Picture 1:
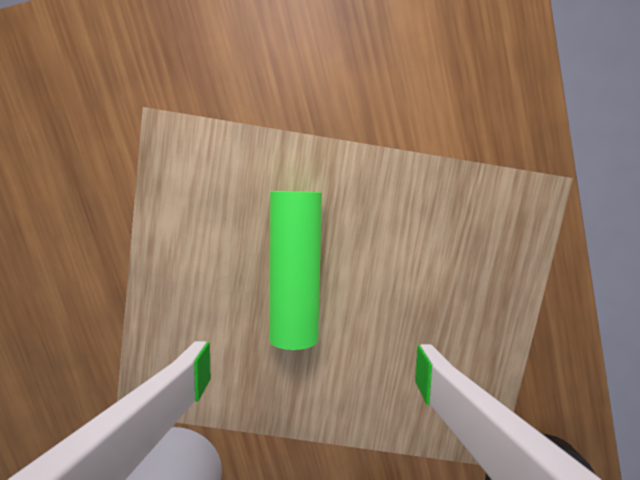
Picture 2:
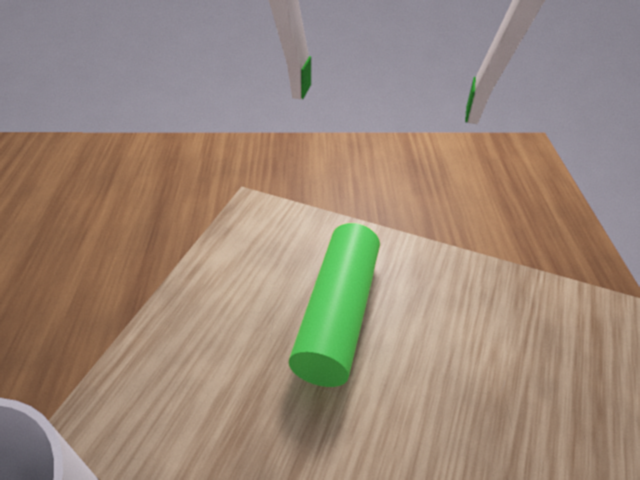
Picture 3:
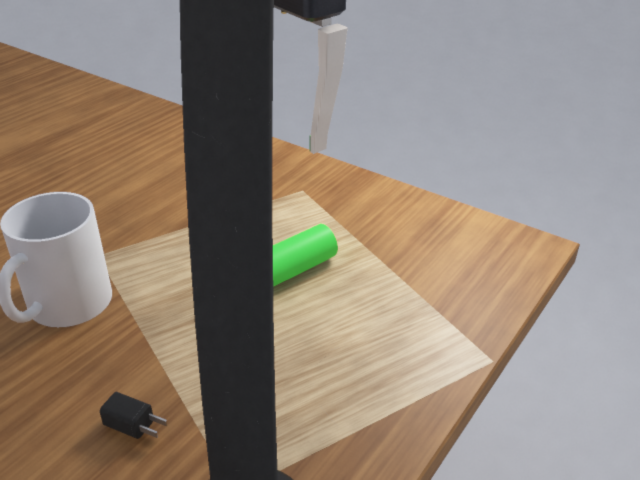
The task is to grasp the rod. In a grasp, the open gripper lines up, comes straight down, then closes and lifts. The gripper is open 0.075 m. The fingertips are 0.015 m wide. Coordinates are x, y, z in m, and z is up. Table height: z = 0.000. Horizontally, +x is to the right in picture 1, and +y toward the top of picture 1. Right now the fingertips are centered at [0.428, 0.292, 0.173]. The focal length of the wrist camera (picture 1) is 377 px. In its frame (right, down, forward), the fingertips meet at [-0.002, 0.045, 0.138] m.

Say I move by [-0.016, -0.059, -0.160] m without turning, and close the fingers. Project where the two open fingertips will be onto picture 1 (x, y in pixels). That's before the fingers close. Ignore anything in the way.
[248, 338] and [341, 339]

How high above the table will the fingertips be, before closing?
0.013 m

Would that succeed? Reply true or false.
true

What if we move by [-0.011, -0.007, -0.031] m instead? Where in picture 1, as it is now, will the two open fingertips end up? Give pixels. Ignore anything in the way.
[205, 343] and [372, 346]

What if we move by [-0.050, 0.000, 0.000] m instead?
[71, 361] and [278, 363]

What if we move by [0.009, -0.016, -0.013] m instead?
[244, 383] and [428, 385]

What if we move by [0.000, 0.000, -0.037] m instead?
[233, 323] and [394, 325]
